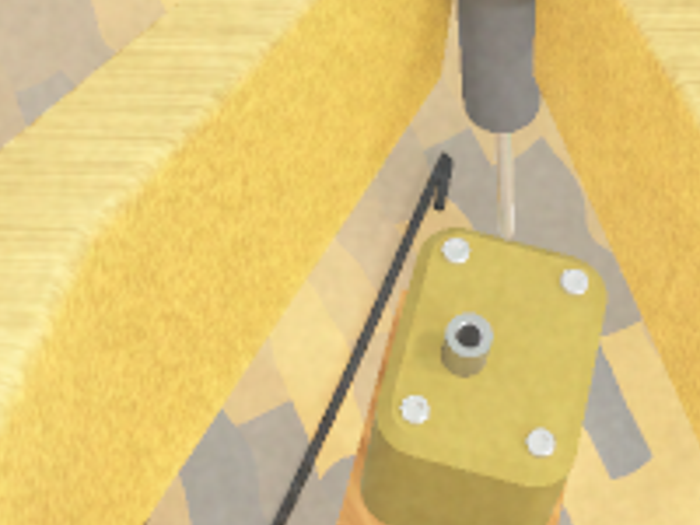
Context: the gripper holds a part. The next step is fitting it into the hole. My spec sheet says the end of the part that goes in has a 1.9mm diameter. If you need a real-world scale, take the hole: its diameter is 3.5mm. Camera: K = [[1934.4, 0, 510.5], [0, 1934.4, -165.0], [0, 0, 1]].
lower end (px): (507, 241)
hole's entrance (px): (469, 334)
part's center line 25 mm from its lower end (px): (503, 138)
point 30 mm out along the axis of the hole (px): (497, 234)
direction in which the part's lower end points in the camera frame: [0.02, 0.64, 0.76]
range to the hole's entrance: 28.2 cm
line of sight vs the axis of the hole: 26°
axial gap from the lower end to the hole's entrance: 33 mm
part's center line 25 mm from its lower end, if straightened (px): (536, 140)
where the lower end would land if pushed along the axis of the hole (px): (474, 353)
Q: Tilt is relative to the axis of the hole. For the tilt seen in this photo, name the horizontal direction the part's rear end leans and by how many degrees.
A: Left, 9°
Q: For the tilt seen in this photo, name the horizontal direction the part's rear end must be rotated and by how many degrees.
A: Right, 9°
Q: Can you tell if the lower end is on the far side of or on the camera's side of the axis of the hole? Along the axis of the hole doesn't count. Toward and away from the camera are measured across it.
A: camera's side
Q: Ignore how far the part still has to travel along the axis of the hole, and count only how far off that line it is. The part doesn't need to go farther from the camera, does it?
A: Yes, it does.
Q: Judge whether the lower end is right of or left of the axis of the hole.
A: right
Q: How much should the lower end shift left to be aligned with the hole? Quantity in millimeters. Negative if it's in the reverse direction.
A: 1
